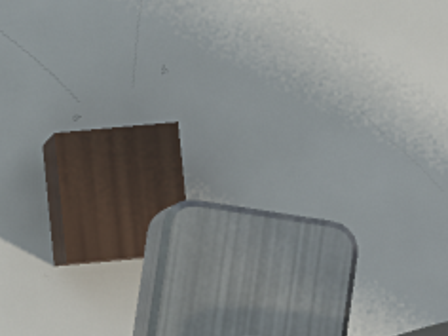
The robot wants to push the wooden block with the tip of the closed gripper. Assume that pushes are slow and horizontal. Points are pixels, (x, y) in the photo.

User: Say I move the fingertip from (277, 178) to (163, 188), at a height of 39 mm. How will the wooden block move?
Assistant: It slides along with almost no turn.
